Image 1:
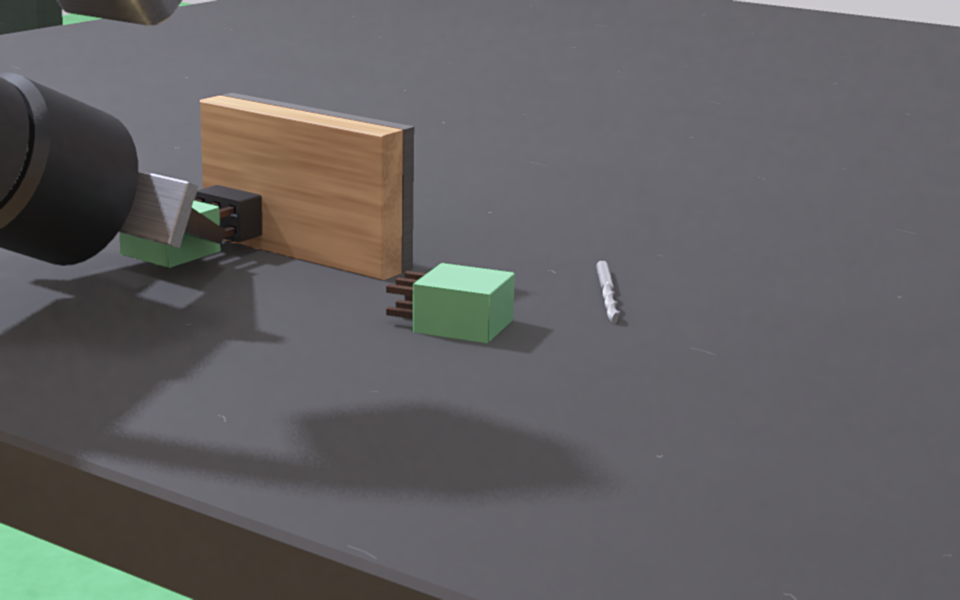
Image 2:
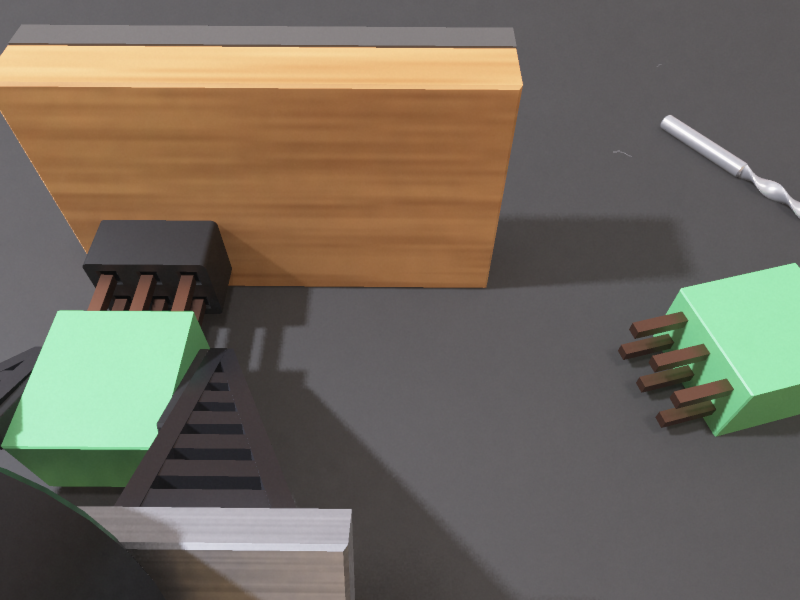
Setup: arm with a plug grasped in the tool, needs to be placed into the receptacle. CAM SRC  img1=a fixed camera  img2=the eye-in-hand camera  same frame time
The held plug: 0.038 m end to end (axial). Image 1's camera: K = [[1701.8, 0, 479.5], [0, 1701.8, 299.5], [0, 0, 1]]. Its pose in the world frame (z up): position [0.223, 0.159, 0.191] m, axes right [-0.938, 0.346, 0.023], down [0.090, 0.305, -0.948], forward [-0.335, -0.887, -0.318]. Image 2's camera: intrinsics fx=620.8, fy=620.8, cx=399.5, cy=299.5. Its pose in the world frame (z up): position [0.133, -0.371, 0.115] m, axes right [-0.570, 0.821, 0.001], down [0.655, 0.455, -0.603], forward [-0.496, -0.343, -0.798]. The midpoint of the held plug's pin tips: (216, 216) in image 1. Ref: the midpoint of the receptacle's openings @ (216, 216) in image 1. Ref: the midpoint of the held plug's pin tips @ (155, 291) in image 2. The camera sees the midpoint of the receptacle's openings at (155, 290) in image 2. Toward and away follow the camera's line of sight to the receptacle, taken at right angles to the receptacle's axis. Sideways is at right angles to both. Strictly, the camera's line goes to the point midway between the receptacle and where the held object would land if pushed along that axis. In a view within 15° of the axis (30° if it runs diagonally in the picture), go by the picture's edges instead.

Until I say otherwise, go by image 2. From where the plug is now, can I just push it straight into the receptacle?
Yes. It's lined up and straight, so guide it straight in.
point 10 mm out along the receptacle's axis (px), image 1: (198, 222)
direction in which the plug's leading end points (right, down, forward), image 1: [0.58, -0.25, 0.78]
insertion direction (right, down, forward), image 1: [0.58, -0.25, 0.78]
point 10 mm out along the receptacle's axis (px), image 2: (142, 330)
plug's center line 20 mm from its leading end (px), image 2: (128, 375)
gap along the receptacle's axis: 0 mm
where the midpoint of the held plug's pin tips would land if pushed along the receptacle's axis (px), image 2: (155, 290)
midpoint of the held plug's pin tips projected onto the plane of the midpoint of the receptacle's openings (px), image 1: (216, 216)
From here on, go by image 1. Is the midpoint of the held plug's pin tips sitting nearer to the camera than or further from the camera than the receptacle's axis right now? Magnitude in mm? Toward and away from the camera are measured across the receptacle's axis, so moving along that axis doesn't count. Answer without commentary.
0 mm
